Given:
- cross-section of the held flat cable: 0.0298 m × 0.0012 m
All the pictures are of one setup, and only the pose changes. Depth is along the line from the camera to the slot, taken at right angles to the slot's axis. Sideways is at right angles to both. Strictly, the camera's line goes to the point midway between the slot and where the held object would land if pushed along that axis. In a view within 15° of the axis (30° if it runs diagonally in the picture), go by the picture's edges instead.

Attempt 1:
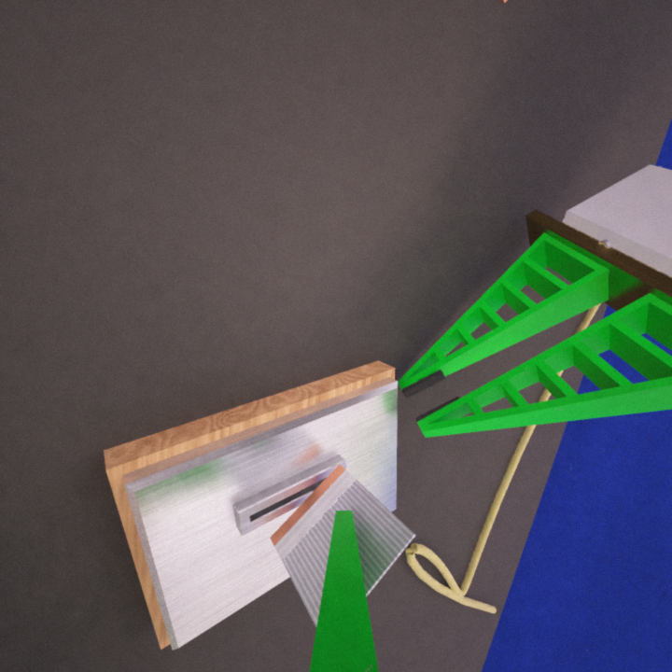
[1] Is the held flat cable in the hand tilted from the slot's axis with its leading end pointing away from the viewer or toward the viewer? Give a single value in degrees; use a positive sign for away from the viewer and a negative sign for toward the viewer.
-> +7
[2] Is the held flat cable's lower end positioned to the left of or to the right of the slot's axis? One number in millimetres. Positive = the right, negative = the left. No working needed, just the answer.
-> +1.2
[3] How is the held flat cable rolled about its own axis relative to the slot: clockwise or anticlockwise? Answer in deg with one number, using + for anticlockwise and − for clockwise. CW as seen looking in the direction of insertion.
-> +29
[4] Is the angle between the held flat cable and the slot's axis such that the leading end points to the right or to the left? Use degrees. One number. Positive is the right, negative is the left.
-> +2
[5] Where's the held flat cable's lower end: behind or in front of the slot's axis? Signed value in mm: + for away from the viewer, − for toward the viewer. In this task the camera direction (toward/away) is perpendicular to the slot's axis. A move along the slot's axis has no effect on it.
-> +3.1
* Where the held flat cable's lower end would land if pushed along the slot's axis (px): [305, 498]
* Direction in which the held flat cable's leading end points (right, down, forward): [-0.50, -0.17, 0.85]

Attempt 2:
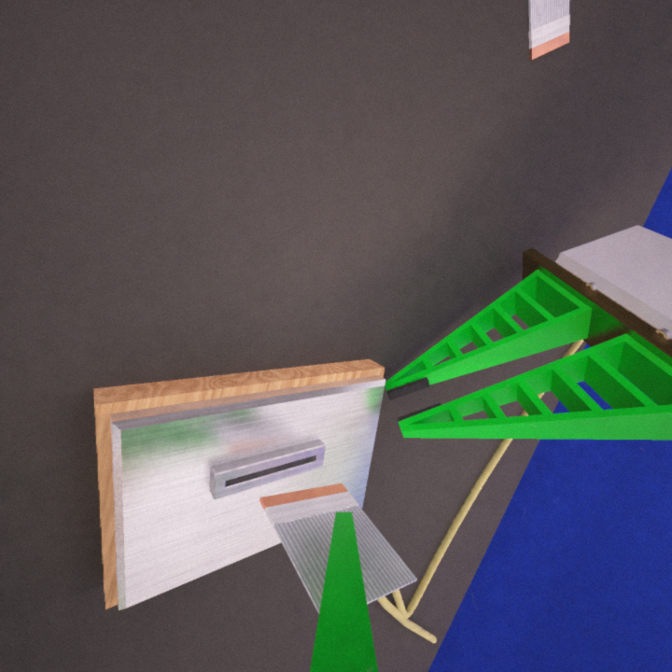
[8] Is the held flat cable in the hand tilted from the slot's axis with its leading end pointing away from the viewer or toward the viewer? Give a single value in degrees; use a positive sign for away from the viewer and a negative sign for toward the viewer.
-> -4
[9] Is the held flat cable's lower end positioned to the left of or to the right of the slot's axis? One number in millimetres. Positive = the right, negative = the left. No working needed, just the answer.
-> +3.0
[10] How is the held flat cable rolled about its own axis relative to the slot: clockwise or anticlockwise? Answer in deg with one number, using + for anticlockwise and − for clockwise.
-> -10
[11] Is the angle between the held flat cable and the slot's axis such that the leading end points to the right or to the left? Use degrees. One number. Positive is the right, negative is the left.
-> +4
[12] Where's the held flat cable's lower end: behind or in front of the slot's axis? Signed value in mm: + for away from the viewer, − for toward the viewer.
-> +6.6
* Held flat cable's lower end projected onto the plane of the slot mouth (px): [291, 475]
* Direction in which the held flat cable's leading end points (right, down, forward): [-0.55, -0.38, 0.74]

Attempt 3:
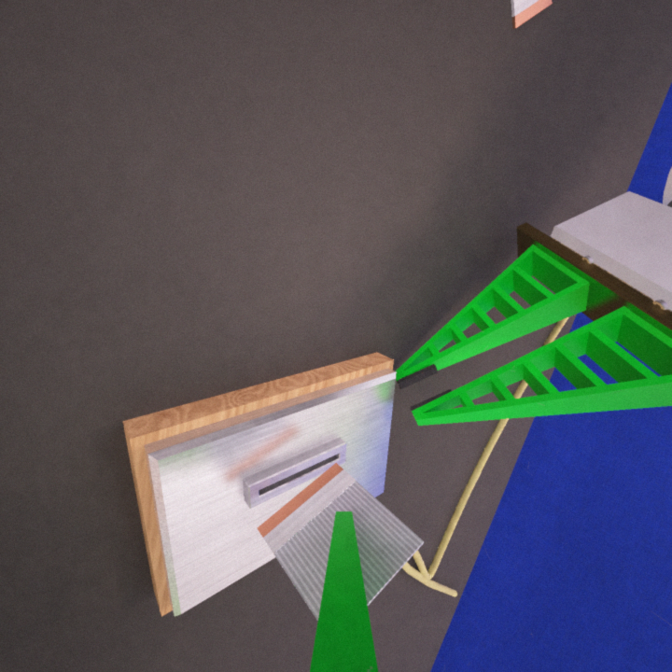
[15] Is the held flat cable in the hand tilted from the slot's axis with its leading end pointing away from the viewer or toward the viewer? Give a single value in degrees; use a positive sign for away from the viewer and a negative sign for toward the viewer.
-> 0
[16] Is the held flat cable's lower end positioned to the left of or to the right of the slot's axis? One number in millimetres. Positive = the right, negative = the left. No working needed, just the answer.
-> -5.0
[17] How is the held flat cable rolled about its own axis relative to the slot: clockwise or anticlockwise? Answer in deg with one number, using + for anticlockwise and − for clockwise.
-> +19
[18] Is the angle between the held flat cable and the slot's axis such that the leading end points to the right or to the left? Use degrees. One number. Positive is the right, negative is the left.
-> 0
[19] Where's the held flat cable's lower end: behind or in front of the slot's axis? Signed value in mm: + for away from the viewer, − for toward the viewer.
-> -2.8
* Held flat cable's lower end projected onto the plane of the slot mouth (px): [287, 480]
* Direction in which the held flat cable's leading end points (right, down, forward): [-0.62, -0.29, 0.73]

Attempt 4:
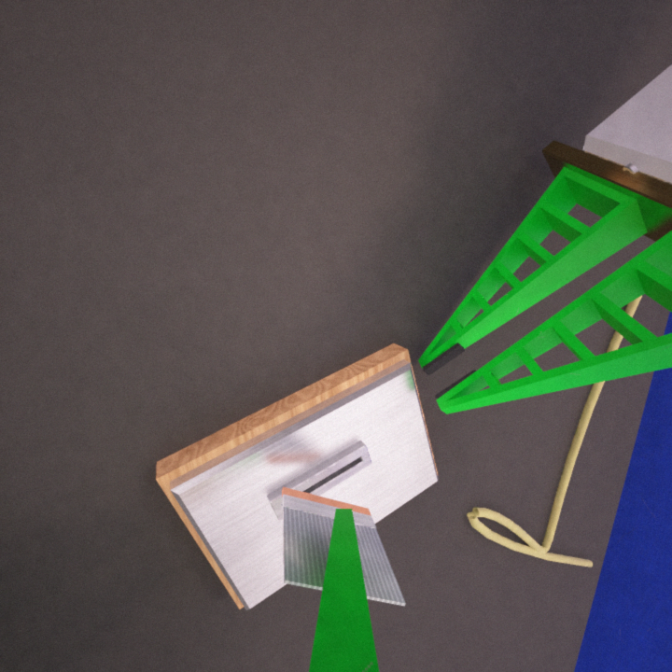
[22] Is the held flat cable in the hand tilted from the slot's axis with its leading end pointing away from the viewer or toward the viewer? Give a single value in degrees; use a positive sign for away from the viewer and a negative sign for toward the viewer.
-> +12
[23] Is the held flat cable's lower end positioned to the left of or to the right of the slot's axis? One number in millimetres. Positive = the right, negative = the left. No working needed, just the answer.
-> -2.4
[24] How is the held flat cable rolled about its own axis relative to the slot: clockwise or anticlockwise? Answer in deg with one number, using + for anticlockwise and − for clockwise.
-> -41
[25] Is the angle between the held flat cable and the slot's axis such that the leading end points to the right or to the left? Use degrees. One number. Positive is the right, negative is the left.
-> +11
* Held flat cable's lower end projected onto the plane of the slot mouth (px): [318, 485]
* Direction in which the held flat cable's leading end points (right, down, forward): [-0.18, -0.15, 0.97]

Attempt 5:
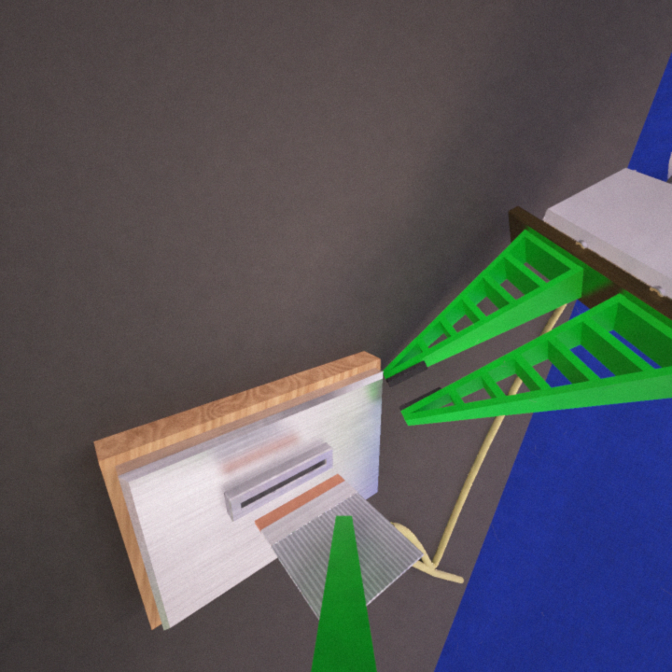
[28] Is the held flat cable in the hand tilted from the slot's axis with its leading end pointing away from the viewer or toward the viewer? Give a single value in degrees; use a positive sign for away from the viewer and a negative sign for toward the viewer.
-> 0
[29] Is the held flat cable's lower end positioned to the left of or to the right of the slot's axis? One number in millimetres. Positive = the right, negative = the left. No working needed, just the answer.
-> 0.0
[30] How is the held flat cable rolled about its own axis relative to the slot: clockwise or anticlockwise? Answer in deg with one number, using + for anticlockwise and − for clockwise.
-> 0
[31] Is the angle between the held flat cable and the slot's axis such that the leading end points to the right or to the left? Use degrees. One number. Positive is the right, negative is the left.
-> 0
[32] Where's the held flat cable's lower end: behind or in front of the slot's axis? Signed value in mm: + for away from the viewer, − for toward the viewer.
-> 0.0
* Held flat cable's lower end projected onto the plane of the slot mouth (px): [287, 482]
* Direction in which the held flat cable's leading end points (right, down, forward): [-0.62, -0.29, 0.73]

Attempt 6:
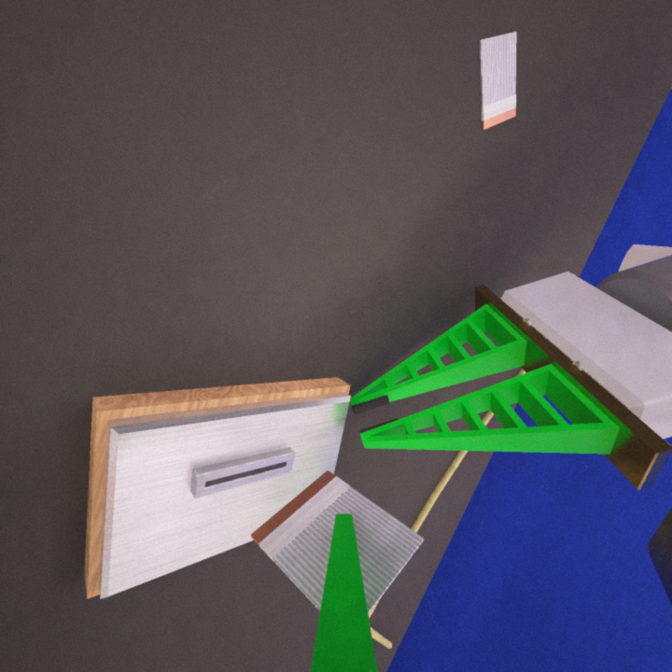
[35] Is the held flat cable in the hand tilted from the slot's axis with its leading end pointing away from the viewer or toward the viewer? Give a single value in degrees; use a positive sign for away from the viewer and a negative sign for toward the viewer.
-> -3
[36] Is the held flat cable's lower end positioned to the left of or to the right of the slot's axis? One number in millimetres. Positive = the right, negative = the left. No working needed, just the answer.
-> +5.1
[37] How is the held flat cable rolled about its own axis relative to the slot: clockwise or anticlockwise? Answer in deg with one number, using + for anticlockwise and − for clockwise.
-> +20
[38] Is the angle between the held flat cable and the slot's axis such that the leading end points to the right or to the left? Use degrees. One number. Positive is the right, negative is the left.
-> -8
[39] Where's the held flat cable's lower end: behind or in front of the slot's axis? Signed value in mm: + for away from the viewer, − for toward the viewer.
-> -5.2
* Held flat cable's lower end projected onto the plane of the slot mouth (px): [254, 455]
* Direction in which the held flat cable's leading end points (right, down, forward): [-0.73, -0.26, 0.63]

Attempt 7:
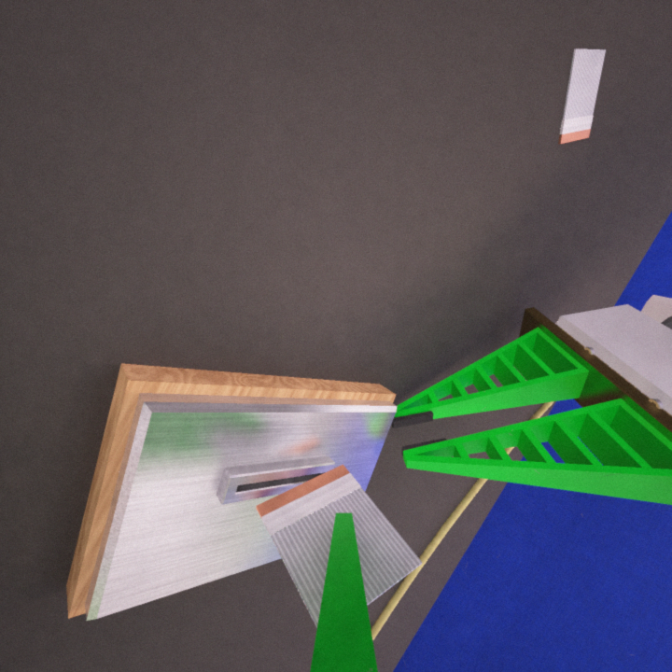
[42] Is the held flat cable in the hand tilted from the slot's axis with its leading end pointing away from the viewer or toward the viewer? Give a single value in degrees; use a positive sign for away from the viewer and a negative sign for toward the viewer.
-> -5
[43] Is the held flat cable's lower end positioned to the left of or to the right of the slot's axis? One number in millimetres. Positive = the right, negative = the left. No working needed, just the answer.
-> +3.4
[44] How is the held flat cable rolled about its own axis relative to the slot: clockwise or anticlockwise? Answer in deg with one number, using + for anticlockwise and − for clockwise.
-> +22
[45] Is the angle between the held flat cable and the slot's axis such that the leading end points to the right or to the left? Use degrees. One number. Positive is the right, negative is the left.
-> +5
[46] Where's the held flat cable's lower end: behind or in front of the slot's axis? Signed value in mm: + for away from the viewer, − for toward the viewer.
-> +4.3
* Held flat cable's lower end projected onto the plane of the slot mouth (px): [299, 480]
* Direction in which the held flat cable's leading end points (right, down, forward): [-0.56, -0.44, 0.70]

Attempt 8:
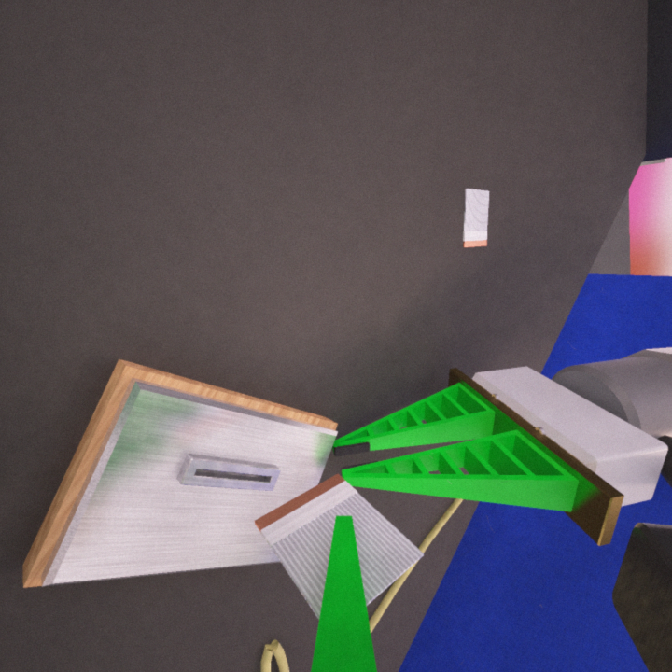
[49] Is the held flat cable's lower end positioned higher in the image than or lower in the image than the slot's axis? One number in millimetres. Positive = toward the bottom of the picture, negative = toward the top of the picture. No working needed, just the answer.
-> -8.2
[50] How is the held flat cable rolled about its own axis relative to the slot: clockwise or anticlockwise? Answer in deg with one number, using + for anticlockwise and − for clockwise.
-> +35
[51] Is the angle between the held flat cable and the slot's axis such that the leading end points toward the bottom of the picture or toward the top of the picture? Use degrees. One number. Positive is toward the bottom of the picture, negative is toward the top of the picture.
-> -7
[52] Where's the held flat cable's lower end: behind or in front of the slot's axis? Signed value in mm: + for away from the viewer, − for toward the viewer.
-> +1.0
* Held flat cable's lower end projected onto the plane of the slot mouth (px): [254, 459]
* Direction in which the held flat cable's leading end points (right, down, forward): [-0.62, -0.29, 0.73]
